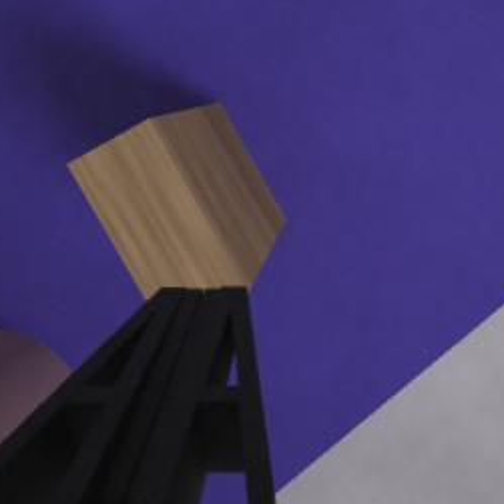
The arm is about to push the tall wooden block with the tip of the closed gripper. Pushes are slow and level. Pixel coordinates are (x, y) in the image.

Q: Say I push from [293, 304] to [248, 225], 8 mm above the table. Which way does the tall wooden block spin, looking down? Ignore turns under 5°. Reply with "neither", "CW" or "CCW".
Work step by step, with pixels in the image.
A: In the image, it goes mostly up.
The center of mass is at [198, 197]. Projected to the push's height, it's at [221, 179].
The push's line passes through the center of mass.
Pushing up, through the center of mass, slides it with almost no turn.
Answer: neither
